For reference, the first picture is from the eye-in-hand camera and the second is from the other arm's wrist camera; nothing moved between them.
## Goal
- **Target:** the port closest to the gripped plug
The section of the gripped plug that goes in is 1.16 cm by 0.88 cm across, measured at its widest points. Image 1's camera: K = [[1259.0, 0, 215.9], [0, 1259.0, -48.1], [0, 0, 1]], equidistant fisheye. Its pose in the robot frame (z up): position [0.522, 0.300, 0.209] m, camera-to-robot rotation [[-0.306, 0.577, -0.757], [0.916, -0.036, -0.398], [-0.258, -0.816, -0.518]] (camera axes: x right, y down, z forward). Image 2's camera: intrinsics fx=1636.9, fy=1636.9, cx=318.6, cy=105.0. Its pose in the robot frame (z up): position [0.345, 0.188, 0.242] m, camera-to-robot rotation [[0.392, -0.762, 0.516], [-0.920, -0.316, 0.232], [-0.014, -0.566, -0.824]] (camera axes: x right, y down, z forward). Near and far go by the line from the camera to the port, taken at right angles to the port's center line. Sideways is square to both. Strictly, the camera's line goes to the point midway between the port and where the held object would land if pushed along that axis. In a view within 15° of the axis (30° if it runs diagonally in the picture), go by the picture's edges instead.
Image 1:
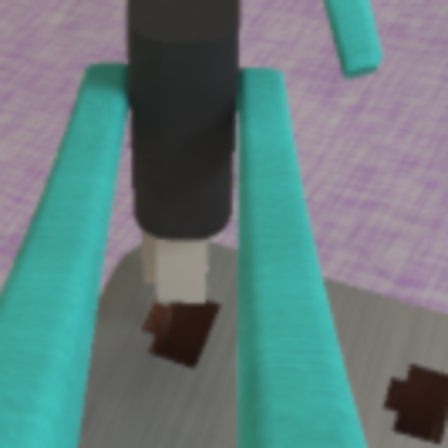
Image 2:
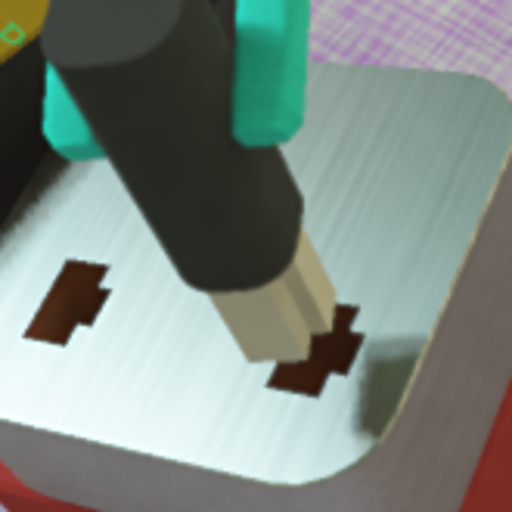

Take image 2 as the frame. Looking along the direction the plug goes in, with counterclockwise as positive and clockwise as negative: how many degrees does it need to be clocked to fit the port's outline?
-17°
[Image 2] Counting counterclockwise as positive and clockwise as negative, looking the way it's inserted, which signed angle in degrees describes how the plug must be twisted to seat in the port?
-17°
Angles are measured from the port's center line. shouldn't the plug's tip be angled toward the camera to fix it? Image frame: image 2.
yes
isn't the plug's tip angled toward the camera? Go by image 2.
no
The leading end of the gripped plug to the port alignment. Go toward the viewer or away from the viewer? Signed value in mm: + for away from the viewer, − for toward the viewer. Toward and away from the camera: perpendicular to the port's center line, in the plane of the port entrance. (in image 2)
3
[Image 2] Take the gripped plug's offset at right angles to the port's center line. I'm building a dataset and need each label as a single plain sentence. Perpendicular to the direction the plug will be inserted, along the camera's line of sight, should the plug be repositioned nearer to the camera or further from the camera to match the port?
It should be repositioned further from the camera.
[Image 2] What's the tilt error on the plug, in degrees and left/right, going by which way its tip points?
3° left
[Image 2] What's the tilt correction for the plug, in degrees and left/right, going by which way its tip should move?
3° right
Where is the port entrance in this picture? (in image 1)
(185, 328)
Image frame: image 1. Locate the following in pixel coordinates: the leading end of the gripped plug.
(183, 270)
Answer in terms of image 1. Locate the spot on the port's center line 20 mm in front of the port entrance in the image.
(198, 247)
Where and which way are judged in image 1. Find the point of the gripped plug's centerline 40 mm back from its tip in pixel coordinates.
(183, 64)
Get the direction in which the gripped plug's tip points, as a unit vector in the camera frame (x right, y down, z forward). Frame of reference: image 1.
[-0.02, 0.79, 0.61]
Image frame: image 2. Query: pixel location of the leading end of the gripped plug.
(285, 316)
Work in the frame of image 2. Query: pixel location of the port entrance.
(312, 346)
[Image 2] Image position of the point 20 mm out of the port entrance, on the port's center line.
(243, 243)
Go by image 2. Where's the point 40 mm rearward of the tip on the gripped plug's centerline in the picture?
(155, 76)
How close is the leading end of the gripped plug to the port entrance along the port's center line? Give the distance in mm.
10 mm
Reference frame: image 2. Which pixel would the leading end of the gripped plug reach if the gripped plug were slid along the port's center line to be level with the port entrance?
(320, 368)
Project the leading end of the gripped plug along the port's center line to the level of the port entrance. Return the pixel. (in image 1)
(176, 311)
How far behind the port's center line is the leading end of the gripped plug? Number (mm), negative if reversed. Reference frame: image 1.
3
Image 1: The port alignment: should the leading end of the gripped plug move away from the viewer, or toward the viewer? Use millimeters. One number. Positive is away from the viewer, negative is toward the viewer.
-3
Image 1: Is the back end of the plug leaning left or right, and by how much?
Left, 5°
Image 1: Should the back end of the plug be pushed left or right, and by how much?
Right, 5°
